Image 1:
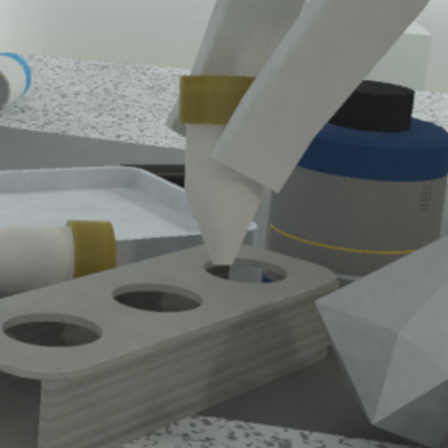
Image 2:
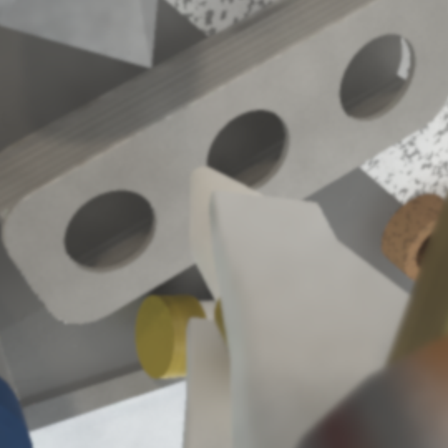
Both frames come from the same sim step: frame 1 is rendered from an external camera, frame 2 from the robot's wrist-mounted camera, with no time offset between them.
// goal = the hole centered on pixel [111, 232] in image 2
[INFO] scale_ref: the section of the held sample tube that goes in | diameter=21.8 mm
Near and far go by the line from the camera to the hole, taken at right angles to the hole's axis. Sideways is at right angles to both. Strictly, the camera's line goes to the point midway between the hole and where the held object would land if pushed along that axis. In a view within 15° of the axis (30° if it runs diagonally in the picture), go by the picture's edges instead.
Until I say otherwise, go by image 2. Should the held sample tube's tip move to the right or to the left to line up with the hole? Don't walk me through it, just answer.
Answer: Left

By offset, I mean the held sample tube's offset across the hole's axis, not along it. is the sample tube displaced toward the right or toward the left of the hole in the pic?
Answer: toward the right

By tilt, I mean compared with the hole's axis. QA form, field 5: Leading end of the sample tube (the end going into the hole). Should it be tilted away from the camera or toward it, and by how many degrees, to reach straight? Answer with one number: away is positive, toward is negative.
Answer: 8°

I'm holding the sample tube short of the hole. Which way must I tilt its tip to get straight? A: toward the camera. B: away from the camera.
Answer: B

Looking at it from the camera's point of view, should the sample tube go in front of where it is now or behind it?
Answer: behind

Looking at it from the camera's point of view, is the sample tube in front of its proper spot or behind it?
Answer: front

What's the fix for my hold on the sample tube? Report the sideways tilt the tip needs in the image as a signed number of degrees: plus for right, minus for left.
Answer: -8°
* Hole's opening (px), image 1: (245, 270)
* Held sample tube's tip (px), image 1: (222, 263)
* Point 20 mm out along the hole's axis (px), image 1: (252, 204)
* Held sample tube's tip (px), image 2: (200, 175)
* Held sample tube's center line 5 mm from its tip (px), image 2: (208, 188)
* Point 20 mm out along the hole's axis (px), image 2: (140, 279)
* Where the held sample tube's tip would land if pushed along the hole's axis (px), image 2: (185, 158)
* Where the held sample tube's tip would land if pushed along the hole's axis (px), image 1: (219, 294)
